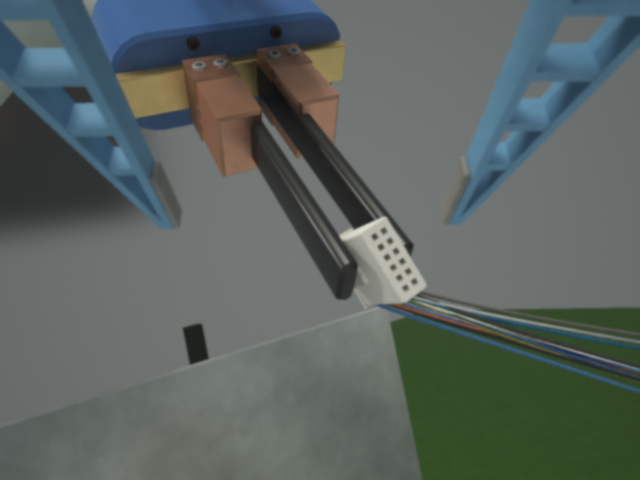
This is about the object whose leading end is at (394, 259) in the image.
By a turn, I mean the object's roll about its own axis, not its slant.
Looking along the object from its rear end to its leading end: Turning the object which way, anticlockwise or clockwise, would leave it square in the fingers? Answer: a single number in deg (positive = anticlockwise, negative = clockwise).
14

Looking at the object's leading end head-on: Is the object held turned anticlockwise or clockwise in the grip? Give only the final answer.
Anticlockwise

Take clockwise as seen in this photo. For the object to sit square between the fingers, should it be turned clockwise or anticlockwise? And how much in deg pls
14° clockwise

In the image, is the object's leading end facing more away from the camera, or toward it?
Toward

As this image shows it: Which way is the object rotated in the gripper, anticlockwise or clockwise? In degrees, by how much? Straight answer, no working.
14° anticlockwise
